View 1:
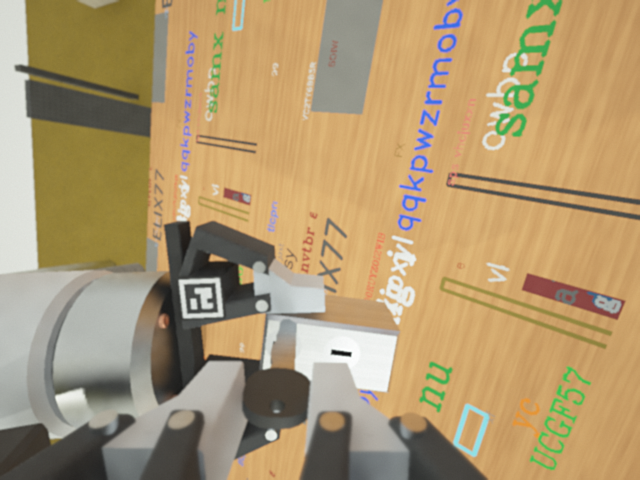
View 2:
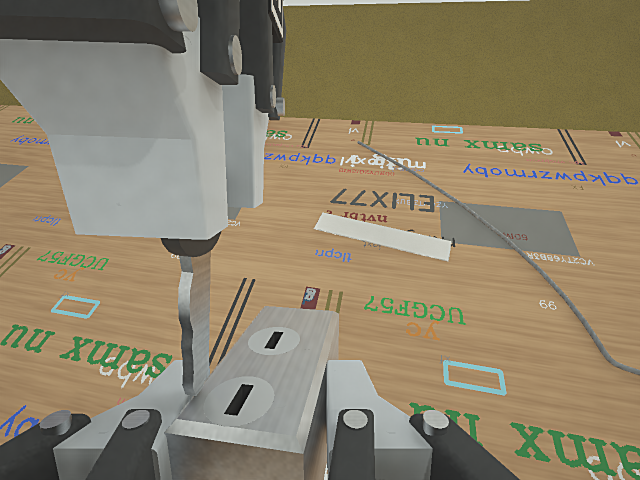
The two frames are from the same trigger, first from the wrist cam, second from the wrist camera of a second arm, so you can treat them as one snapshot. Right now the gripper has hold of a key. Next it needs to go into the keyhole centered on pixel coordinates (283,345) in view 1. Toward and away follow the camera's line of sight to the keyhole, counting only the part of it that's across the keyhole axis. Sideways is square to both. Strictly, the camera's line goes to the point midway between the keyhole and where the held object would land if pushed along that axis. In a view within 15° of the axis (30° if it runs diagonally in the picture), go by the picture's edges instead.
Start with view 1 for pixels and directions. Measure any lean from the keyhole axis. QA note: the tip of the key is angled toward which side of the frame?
Left
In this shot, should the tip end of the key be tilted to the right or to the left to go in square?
It should be tilted to the right.
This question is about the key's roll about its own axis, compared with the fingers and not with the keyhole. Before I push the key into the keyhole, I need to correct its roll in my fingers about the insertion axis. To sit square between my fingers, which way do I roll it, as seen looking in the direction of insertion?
Counterclockwise
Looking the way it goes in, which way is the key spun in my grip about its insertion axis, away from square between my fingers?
Clockwise
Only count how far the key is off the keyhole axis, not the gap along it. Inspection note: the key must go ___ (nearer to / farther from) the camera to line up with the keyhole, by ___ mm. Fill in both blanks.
Farther from, 10.3 mm
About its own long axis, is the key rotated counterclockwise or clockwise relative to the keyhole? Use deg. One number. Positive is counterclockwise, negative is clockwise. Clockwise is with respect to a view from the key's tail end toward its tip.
+2
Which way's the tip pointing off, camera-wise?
Toward the camera.
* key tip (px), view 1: (286, 321)
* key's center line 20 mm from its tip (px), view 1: (283, 352)
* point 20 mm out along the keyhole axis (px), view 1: (276, 375)
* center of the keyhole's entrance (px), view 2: (239, 399)
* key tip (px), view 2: (193, 391)
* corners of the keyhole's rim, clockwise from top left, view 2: (242, 384), (254, 385), (237, 416), (223, 414)
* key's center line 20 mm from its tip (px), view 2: (194, 303)
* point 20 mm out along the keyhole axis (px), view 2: (233, 311)
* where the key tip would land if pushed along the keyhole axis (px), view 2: (194, 393)
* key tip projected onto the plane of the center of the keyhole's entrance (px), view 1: (286, 321)
